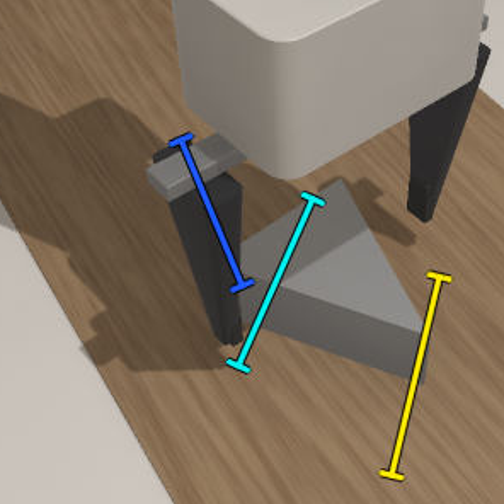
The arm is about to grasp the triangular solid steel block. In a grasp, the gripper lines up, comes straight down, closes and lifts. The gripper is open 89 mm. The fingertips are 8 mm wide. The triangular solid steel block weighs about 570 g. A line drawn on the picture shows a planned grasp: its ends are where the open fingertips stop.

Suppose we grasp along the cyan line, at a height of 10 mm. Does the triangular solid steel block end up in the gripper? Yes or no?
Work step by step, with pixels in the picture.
Open fingertips: (238, 365) and (312, 198)
Way in: clear.
The fingers overlap it by 18 mm from their tips.
They meet a corner or a slope.
That's too steep for friction to hold.
Answer: No
